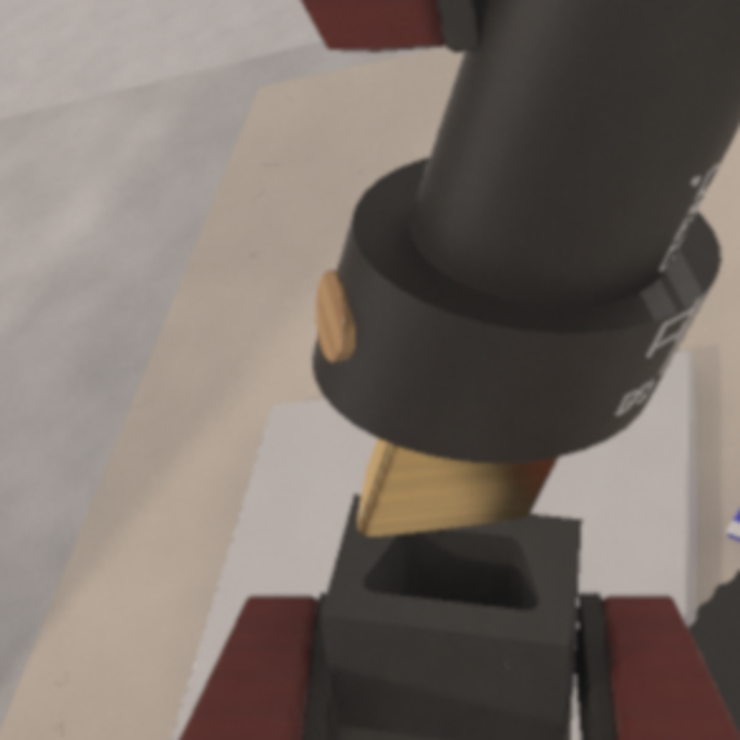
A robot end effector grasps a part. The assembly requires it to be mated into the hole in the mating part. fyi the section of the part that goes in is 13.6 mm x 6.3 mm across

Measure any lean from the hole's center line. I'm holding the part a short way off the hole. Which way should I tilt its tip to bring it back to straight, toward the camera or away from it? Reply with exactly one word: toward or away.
toward

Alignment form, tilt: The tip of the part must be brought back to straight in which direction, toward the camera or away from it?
The tip must be brought back 4.3° toward the camera.

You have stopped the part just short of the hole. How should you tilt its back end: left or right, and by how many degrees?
Left, 16.0°

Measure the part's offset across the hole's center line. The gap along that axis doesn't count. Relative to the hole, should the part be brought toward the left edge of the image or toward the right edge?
It should be brought toward the right edge.

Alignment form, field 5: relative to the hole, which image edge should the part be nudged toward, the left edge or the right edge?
Right edge

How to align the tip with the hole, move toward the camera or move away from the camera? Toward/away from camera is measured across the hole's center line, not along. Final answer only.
Away

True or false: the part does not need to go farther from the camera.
False

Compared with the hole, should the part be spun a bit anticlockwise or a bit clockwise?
clockwise

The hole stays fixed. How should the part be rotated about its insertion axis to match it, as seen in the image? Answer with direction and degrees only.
clockwise 26.7 degrees

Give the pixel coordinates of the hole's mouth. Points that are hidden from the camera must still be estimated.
[455, 565]

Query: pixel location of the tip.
[435, 493]

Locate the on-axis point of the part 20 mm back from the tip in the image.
[511, 311]

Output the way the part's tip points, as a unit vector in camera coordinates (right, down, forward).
[-0.26, 0.73, 0.63]

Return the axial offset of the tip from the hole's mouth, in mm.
13.9

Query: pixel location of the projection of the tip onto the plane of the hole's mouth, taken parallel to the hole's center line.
[440, 608]
